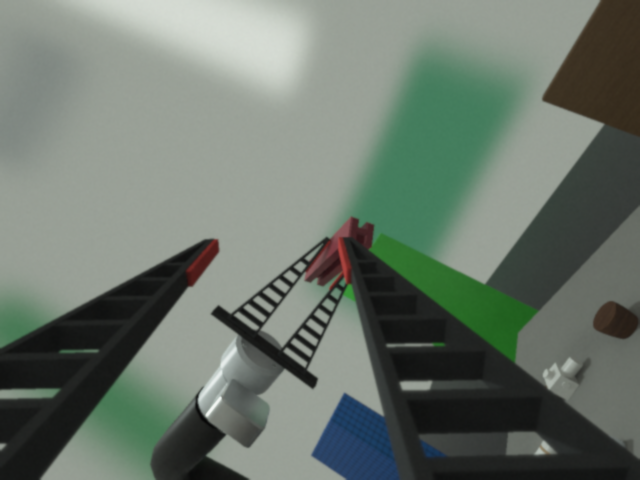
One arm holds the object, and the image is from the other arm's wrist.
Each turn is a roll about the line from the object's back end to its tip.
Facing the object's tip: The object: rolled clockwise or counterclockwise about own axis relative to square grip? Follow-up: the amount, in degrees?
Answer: 22 degrees counterclockwise
